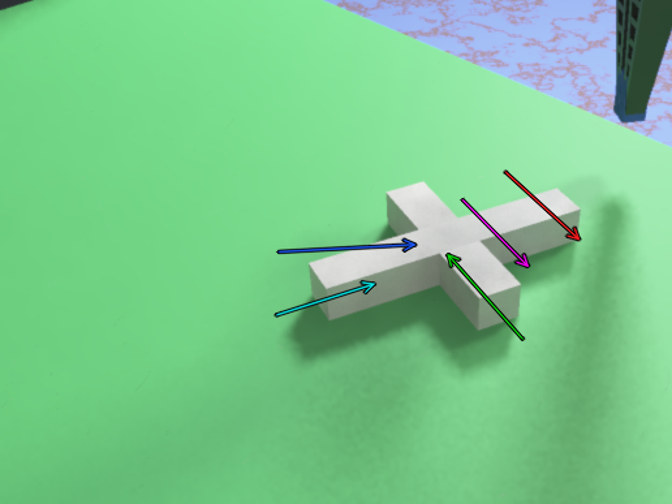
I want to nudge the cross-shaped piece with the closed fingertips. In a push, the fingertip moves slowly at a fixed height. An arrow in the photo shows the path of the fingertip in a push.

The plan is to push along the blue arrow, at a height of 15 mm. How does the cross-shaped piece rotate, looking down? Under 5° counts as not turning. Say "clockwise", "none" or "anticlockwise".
anticlockwise
